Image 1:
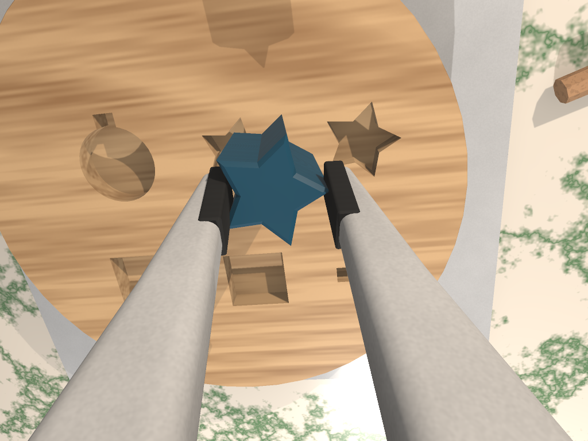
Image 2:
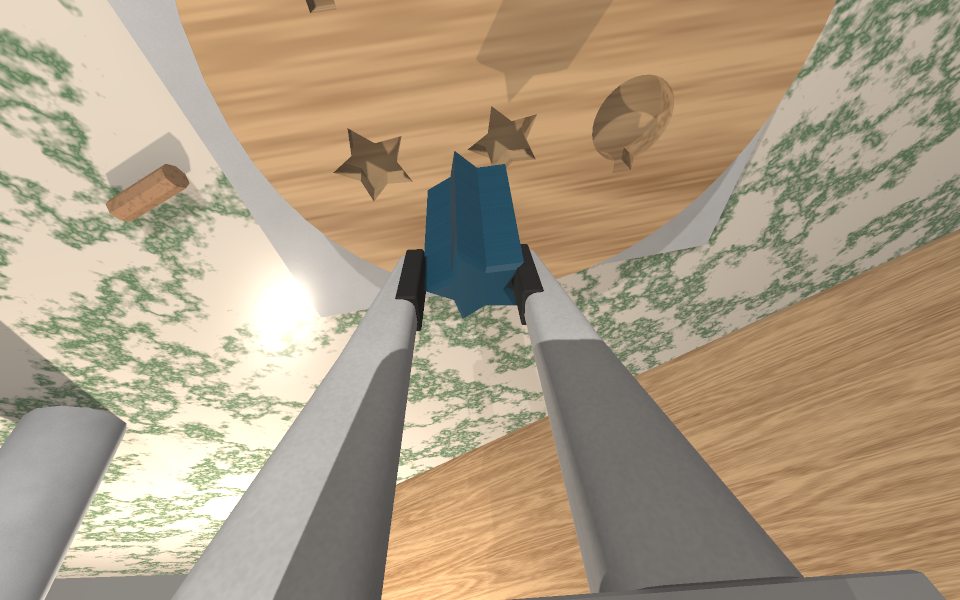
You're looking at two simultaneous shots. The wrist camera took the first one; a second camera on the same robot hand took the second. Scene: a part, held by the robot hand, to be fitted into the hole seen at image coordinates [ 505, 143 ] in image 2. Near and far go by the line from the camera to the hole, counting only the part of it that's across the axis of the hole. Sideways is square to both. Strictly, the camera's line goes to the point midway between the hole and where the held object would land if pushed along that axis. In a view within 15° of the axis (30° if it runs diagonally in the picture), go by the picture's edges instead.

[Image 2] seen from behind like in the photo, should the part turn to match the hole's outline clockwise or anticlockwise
anticlockwise

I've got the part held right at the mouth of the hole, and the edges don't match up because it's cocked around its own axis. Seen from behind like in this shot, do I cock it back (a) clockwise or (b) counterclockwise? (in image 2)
b

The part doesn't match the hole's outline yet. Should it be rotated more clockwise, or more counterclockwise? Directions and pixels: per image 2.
It should be rotated more counterclockwise.

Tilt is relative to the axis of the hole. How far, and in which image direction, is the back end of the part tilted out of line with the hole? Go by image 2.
7° to the left

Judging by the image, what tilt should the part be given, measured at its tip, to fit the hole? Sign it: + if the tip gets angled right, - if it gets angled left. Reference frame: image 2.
-7°

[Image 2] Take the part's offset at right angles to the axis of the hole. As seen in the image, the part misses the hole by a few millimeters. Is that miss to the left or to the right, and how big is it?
To the left, 19 mm

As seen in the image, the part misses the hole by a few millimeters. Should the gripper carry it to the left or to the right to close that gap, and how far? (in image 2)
To the right, 19 mm

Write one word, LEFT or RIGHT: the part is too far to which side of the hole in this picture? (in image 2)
LEFT
